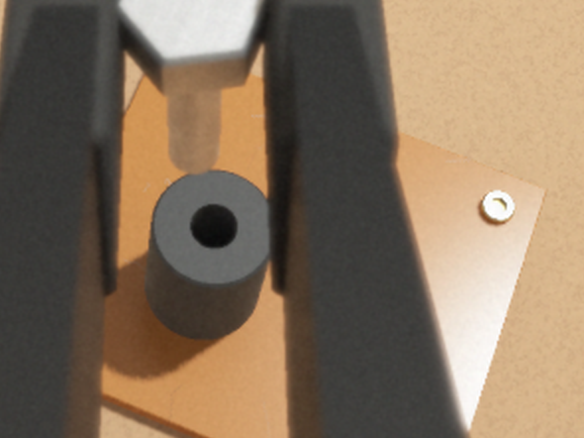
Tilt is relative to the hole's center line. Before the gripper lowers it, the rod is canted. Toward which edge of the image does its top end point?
Left
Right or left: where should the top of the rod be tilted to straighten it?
right
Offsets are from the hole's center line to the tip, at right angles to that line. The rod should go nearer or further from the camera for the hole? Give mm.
Further, 10.1 mm.
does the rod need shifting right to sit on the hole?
yes
